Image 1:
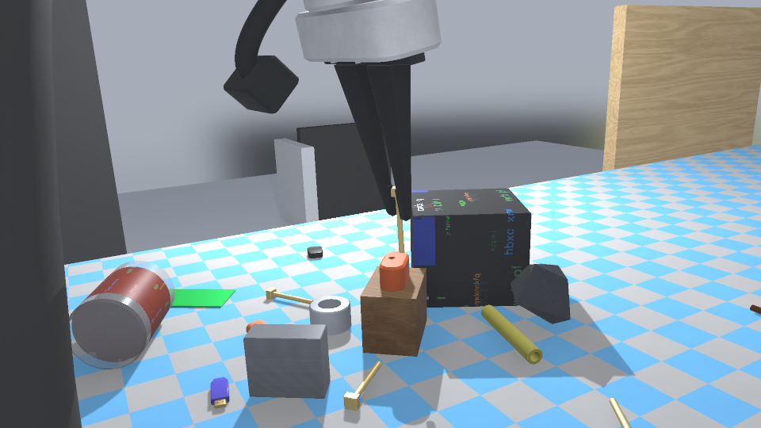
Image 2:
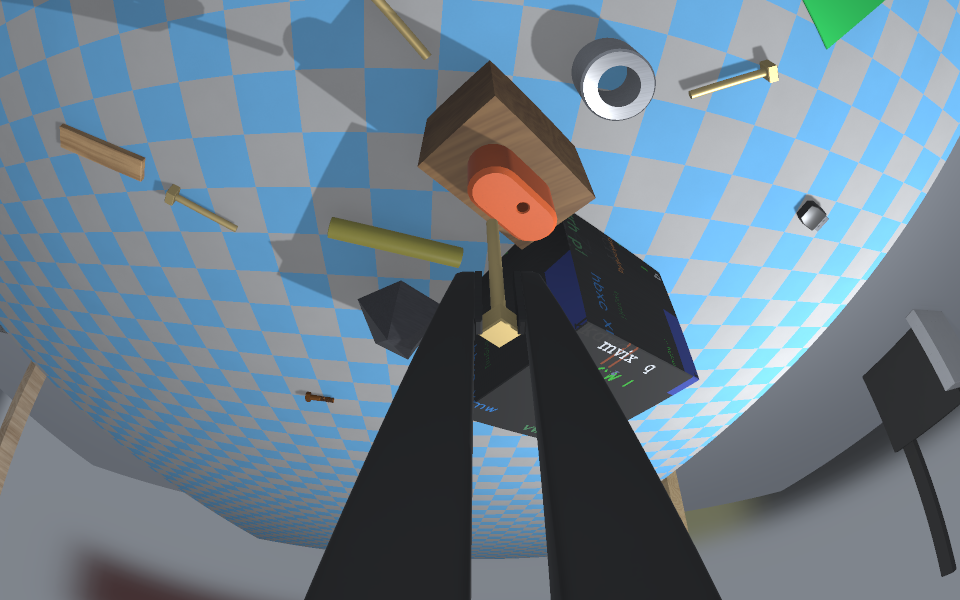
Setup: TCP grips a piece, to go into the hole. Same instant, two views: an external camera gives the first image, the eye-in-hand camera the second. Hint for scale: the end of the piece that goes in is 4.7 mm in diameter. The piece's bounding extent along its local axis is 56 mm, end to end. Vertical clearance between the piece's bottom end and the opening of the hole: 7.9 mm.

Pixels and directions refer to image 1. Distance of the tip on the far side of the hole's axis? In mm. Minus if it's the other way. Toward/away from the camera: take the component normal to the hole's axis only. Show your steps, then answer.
Image 1: tip at (401, 252), hole at (391, 257)
Image 2: tip at (492, 223), hole at (522, 207)
Let g be the gap along the axis, d the offset away from image 1's camera, and s the offset to the right in image 1
s ≈ 8.6 mm
In image 1 it looks 4.3 mm out along the axis: 0.94 g + 0.34 d = 4.3
In image 2 it looks -12.7 mm across the axis (right is positive): 0.69 d - 0.72 s = -12.7
Solving: g = 8.0 mm, d = -9.4 mm
=> -9.4
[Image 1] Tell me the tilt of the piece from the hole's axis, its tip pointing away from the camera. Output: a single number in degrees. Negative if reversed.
1
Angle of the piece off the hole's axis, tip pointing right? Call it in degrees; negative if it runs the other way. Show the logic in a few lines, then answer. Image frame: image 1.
Tip at (401, 252)
30 mm back along its center line: (399, 217)
If it were straight, that would be at (400, 217)
The difference has a component of 1.3 px left
At about 1.23 px/mm, that's 1.3 / 1.23 = 1.1 mm
Its tail end leans asin(1.1 / 30) = 2° that way, so its tip points right
=> 2
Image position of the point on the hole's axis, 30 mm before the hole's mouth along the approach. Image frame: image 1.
(390, 224)
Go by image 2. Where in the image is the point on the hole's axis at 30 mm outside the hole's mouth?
(530, 258)
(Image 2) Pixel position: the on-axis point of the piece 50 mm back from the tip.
(499, 320)
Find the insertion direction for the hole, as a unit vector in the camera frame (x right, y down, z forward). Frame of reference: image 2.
[-0.02, -0.73, 0.68]
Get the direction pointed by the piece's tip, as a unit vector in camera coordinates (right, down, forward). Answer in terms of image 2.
[-0.02, -0.70, 0.71]
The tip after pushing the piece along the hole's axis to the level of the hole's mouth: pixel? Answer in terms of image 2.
(491, 211)
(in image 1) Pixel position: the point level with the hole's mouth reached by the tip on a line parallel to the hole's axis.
(402, 261)
